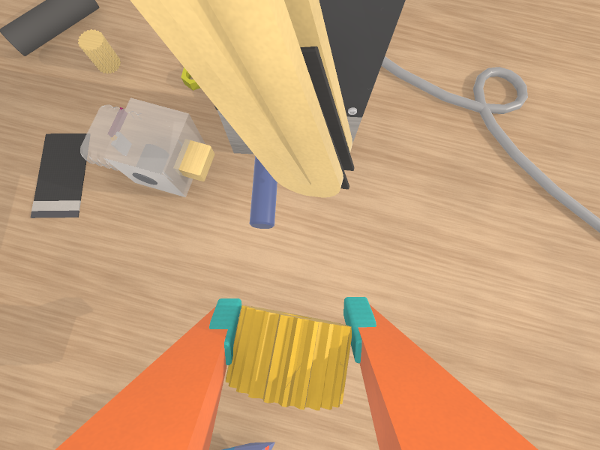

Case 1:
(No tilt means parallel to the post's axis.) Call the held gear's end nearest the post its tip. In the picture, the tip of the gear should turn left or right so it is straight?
left
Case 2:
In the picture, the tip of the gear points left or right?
right
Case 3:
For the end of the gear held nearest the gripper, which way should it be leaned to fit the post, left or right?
right
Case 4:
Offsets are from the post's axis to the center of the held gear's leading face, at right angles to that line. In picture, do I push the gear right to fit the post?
No
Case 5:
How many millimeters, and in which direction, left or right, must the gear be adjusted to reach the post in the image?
13 mm, left
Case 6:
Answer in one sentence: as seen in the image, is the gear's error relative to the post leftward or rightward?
Its error is rightward.
